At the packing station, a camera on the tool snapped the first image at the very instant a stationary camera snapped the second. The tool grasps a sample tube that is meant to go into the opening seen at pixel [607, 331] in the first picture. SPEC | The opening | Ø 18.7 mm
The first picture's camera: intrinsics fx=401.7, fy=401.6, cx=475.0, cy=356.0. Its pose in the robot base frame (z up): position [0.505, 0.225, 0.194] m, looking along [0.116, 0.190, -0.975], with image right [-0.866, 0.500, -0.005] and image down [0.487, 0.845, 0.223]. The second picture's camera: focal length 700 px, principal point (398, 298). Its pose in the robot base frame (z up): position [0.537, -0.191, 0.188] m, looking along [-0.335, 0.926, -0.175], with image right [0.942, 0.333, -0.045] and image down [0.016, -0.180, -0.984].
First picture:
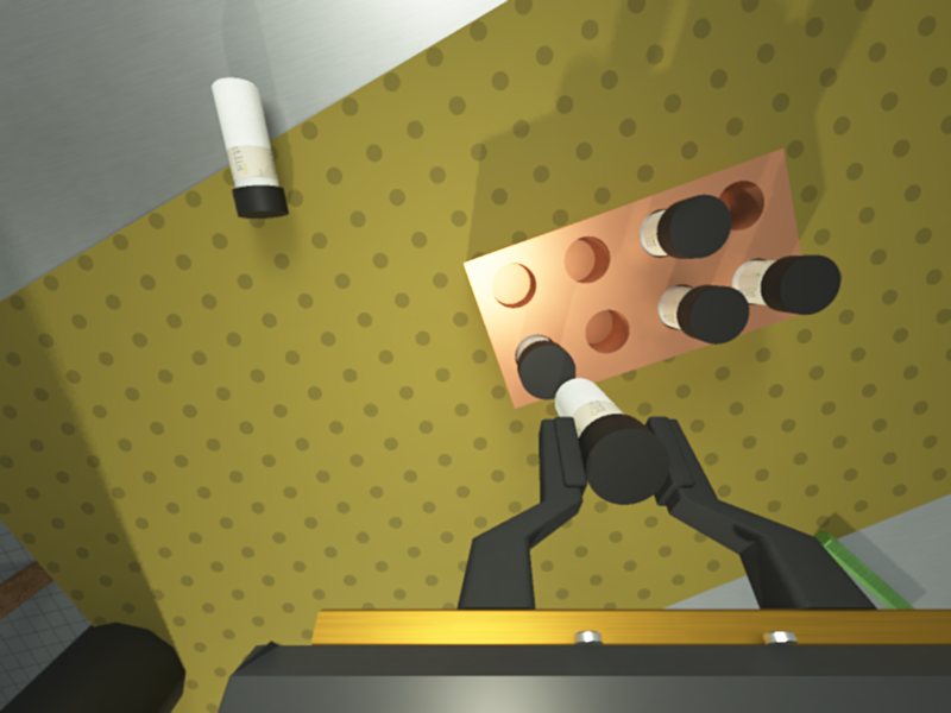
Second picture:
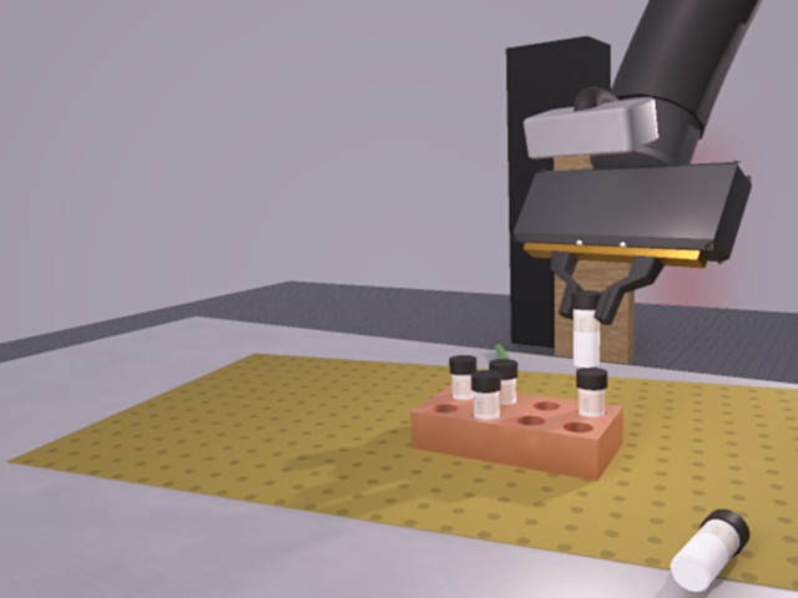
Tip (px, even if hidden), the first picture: (577, 400)
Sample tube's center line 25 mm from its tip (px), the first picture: (597, 427)
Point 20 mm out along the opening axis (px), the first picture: (624, 340)
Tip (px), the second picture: (586, 365)
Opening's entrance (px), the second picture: (546, 406)
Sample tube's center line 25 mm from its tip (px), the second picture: (586, 329)
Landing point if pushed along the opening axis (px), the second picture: (586, 404)
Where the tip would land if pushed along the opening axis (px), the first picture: (561, 378)
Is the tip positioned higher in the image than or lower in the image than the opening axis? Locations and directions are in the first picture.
Lower
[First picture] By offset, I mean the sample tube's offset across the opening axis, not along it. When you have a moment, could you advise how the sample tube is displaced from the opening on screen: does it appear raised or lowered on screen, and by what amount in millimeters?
Lowered, 20.5 mm
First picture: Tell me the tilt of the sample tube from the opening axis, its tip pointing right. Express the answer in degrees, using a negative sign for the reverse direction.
0.0
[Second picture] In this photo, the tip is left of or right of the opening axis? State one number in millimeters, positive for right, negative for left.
26.8
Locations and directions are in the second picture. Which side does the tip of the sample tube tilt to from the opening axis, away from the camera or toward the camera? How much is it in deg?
0.0°
